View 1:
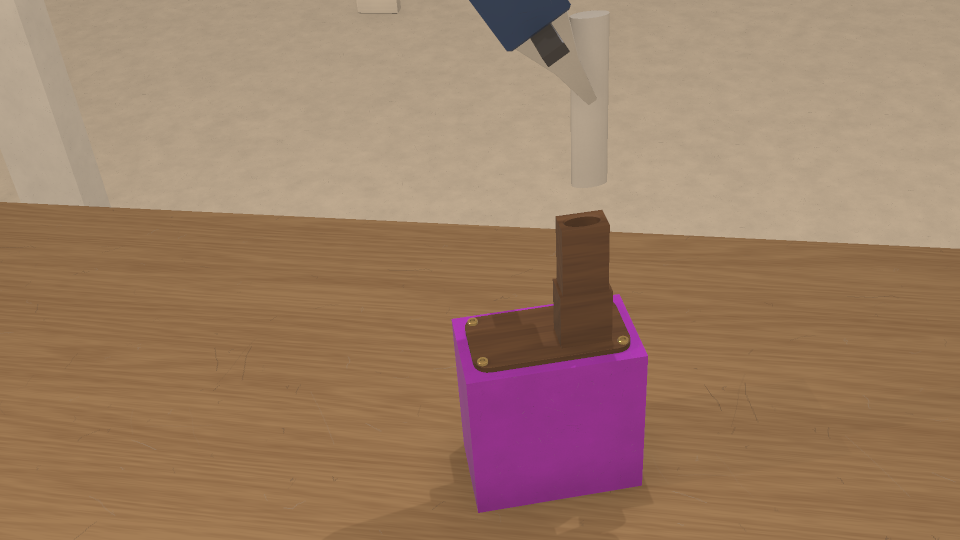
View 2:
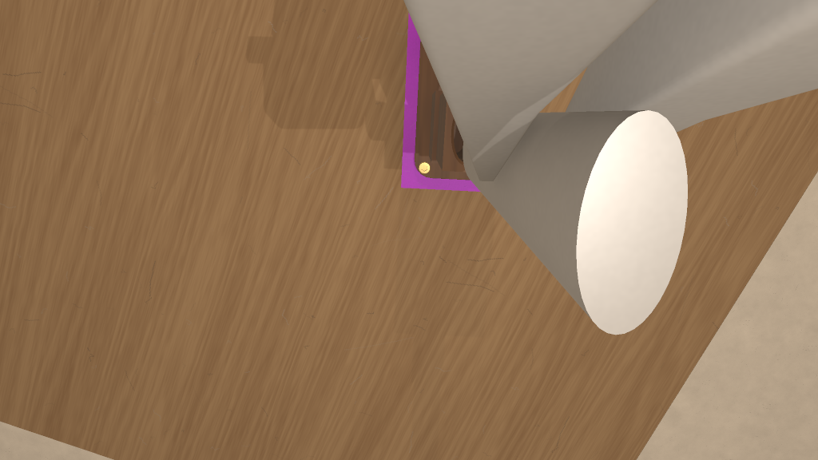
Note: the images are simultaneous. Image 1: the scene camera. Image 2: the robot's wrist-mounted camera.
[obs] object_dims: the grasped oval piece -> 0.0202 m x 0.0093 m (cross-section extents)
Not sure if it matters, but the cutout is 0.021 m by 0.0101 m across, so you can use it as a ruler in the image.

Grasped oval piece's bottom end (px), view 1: x=589, y=183
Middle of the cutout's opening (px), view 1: x=582, y=220
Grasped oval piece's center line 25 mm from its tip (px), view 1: x=589, y=142
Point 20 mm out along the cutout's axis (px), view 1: x=582, y=190
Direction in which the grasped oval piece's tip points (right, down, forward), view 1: [0.06, 0.81, 0.58]
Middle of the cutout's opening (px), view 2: x=468, y=132
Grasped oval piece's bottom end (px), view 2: x=478, y=149
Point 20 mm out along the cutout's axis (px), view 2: x=476, y=134
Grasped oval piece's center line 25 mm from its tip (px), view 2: x=492, y=156
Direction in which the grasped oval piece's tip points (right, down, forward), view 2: [0.01, -0.24, 0.97]
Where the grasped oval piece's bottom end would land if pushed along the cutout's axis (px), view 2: x=469, y=144
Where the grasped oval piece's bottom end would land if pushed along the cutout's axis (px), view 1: x=589, y=219
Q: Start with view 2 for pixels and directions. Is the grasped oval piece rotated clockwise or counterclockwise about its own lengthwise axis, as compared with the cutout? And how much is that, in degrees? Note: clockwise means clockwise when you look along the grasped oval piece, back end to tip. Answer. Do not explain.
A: 1 deg counterclockwise
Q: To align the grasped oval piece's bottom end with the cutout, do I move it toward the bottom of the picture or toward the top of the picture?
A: Up
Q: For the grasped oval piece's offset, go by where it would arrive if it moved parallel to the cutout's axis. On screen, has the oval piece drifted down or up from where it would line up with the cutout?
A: Down
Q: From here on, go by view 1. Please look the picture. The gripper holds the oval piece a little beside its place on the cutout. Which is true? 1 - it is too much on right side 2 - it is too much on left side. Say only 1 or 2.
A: 1
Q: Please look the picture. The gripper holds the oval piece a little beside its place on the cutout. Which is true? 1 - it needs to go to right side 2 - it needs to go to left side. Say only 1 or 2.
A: 2
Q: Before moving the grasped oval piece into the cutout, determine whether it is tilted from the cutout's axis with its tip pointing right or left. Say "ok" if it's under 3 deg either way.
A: ok
